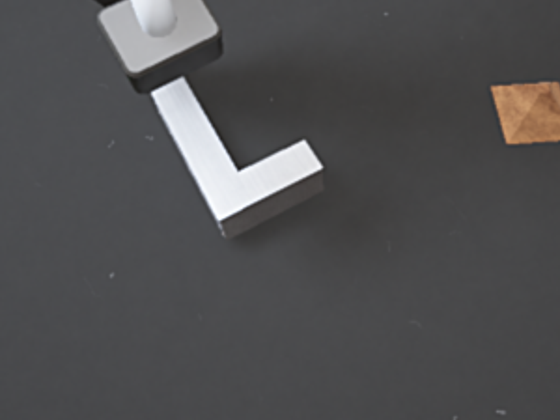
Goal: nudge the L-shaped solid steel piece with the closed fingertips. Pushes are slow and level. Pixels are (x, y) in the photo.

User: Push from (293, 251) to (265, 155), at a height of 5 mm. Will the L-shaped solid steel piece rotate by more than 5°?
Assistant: Yes
